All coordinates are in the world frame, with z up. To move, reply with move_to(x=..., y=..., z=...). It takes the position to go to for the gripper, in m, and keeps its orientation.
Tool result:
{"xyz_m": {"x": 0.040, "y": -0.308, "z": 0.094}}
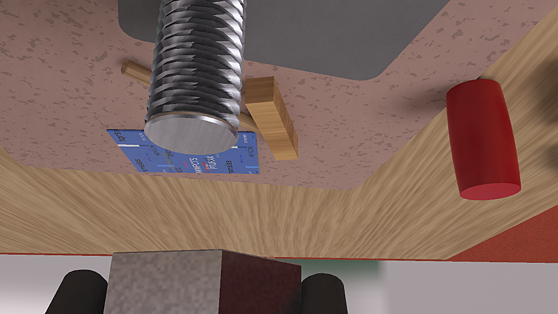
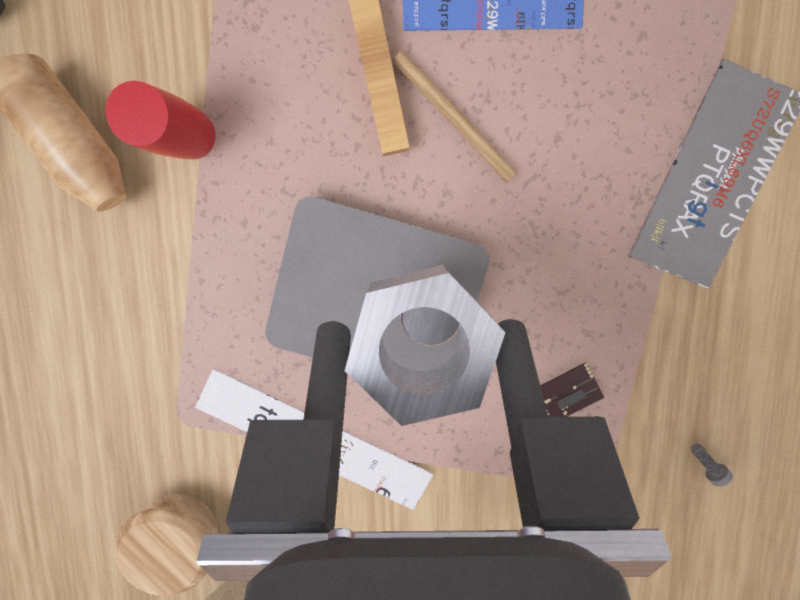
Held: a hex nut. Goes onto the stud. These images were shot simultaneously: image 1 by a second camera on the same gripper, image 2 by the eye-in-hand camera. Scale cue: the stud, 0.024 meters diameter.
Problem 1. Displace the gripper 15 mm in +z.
move_to(x=0.040, y=-0.308, z=0.109)
